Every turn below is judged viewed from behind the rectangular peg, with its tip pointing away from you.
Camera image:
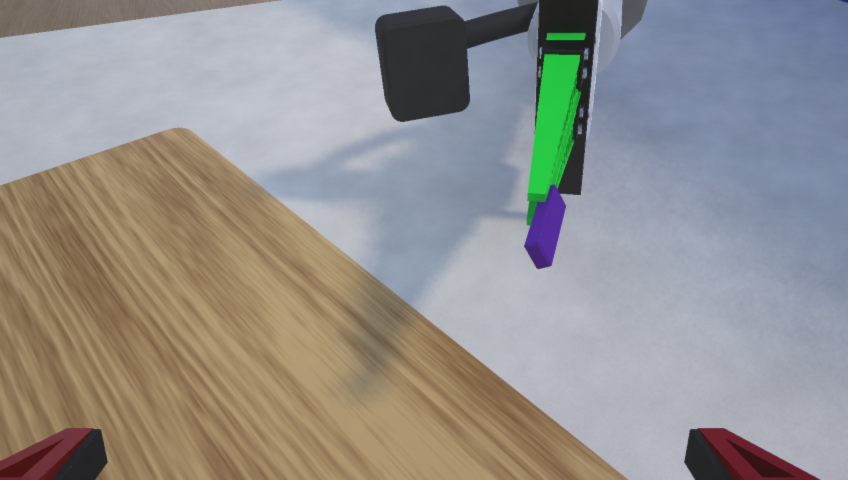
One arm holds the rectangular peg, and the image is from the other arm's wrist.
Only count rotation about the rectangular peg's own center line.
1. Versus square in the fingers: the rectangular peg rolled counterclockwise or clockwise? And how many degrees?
Clockwise, 27°
